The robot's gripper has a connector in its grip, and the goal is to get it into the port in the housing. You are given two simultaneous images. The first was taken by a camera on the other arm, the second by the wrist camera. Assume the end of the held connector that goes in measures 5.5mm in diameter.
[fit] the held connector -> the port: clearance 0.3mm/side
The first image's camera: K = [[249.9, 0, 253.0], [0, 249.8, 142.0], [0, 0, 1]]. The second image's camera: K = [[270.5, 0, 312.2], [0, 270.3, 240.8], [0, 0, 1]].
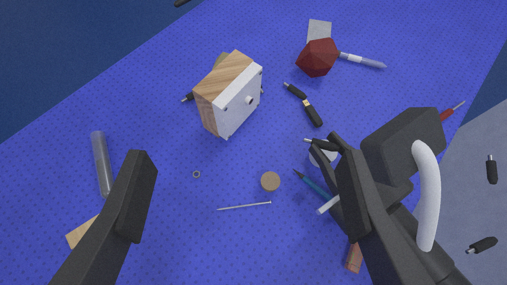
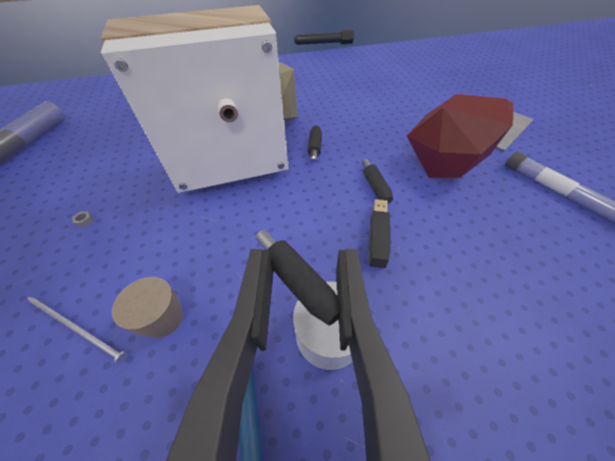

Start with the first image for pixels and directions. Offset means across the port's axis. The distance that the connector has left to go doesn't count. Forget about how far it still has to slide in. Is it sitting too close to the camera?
No

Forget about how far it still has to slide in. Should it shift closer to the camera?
Yes

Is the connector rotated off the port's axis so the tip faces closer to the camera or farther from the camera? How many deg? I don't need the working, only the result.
Closer, 9 degrees

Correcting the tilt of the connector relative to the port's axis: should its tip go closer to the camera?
No
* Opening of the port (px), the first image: (251, 101)
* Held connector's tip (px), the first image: (303, 139)
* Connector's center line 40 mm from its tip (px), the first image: (334, 147)
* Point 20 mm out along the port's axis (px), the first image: (263, 109)
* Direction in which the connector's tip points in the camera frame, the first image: [-0.96, -0.26, 0.11]
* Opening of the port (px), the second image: (228, 113)
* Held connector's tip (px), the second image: (260, 234)
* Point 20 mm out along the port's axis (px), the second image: (234, 132)
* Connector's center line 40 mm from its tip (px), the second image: (326, 306)
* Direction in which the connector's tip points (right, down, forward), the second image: [-0.63, -0.61, 0.48]
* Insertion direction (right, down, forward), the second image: [-0.32, -0.76, 0.57]
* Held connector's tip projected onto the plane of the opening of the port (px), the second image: (230, 125)
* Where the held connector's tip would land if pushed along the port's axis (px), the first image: (250, 104)

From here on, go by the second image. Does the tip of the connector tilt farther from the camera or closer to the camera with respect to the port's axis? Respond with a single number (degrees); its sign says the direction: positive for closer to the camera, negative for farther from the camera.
-1

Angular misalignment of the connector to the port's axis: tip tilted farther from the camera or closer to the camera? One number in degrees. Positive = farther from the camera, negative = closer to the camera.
1
